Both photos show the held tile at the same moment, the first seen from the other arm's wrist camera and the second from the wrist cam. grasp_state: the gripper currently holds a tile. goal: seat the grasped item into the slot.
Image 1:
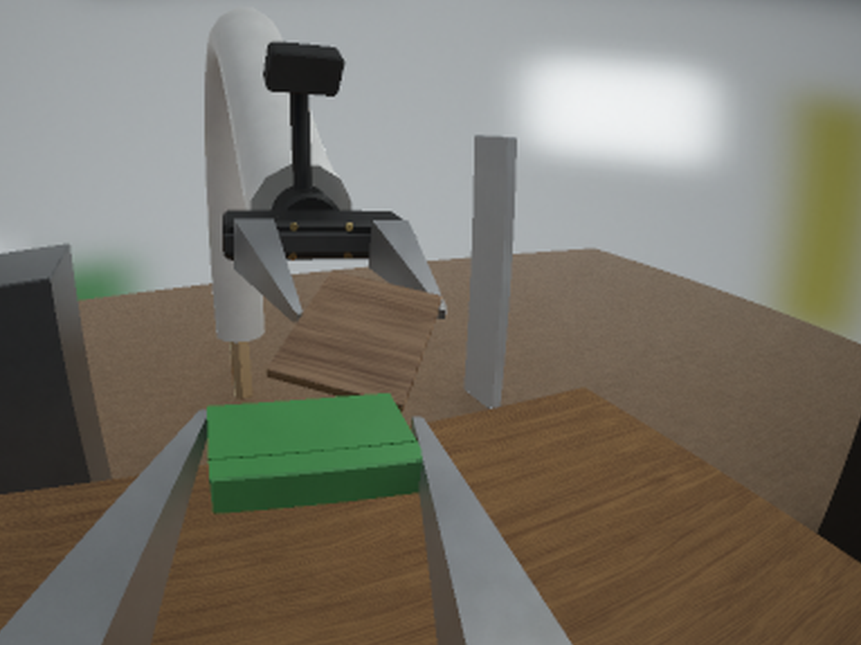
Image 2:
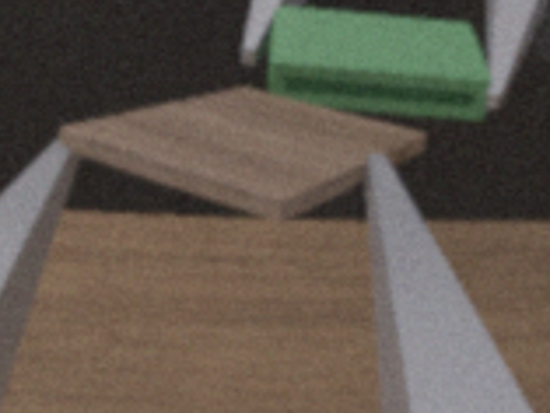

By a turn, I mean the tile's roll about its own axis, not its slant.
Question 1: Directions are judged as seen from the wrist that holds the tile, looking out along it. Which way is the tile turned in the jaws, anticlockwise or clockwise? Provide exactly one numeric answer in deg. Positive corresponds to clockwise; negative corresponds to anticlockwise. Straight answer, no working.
+4.6
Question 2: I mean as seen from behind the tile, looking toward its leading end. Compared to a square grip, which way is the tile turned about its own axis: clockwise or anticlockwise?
clockwise
